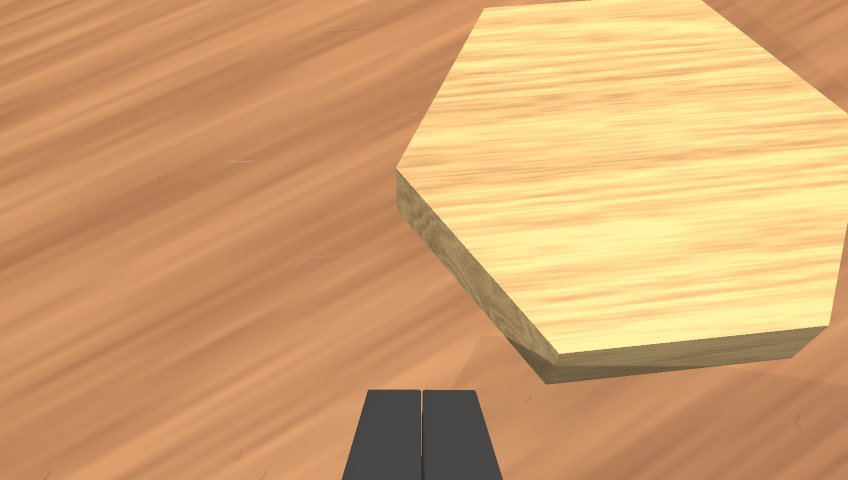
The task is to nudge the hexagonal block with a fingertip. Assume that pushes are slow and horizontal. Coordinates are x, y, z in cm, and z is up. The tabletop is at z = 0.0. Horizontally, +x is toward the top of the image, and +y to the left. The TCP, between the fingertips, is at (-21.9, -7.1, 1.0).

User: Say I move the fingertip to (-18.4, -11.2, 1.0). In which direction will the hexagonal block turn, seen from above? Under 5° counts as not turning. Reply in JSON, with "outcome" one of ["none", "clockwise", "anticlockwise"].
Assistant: {"outcome": "anticlockwise"}

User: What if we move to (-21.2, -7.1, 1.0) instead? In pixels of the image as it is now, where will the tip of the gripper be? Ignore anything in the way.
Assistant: (421, 406)

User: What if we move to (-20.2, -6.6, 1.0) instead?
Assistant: (389, 347)

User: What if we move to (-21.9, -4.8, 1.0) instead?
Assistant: (263, 456)
